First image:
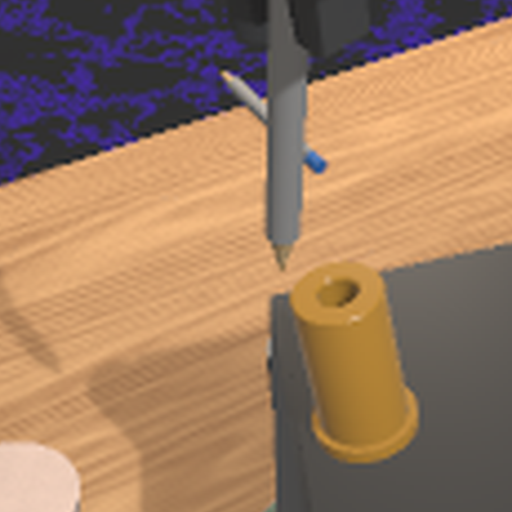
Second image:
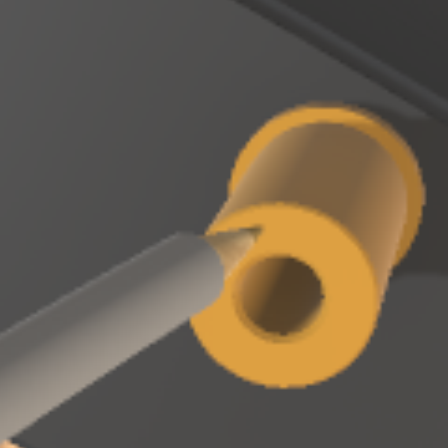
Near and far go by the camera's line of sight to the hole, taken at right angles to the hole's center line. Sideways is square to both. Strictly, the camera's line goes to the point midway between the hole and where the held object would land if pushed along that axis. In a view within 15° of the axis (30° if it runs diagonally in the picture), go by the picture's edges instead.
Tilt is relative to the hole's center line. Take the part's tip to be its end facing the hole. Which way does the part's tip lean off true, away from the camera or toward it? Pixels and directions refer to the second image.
Toward
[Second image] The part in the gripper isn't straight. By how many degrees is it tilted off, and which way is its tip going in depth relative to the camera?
9.3°, tip toward the camera
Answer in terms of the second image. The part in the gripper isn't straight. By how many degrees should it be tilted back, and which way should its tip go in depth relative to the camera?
9.3°, tip away from the camera
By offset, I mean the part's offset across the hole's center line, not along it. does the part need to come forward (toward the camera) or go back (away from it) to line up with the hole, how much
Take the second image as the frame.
back, 11.5 mm
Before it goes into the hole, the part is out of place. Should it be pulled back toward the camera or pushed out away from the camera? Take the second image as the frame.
Pushed out
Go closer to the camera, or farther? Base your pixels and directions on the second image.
Farther.
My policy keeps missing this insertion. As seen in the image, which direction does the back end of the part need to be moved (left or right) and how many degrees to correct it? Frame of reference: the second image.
Right, 16.7 degrees
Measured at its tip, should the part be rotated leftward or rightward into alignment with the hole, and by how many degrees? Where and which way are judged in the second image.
Leftward, 16.7°
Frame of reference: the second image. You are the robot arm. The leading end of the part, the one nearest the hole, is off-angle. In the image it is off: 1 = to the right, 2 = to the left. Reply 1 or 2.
1
